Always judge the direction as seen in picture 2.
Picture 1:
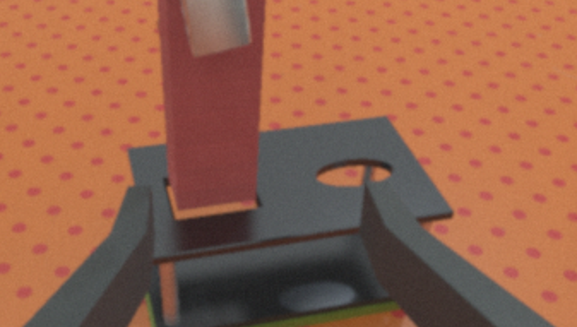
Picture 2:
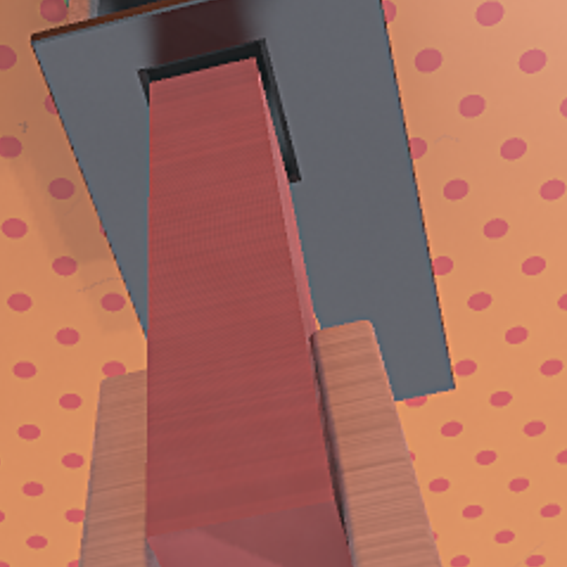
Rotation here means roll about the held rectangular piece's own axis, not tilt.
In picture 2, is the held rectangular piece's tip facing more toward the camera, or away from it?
Away
